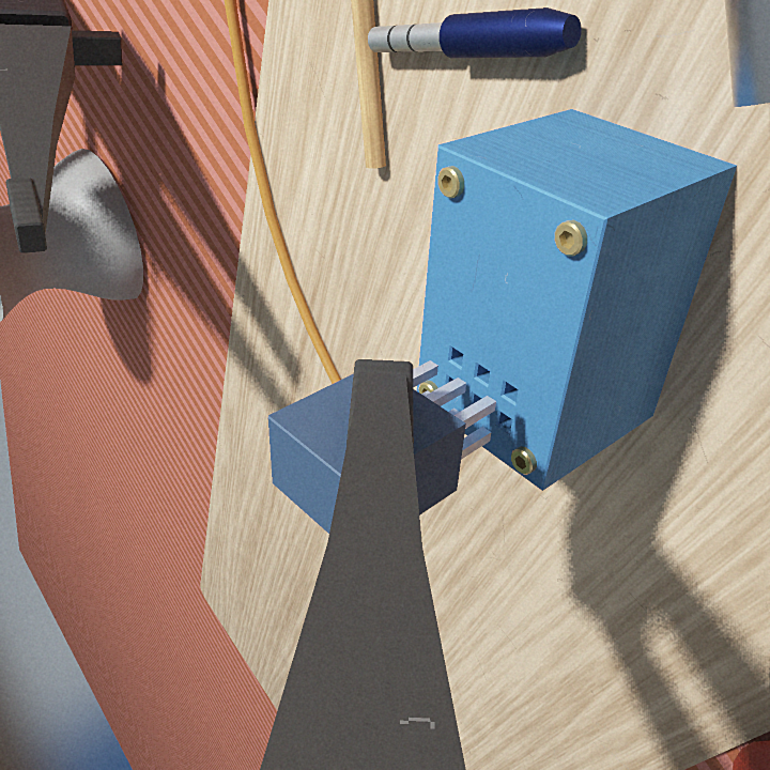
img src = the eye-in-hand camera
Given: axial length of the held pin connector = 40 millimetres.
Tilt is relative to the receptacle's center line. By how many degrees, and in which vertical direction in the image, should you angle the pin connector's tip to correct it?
2° down
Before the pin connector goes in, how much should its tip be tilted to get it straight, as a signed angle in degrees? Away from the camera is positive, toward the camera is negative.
-2°
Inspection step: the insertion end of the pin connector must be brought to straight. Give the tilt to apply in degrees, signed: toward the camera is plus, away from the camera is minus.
2°
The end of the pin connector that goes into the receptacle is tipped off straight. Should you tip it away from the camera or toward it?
toward
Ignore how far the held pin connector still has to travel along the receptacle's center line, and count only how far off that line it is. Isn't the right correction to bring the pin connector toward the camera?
No
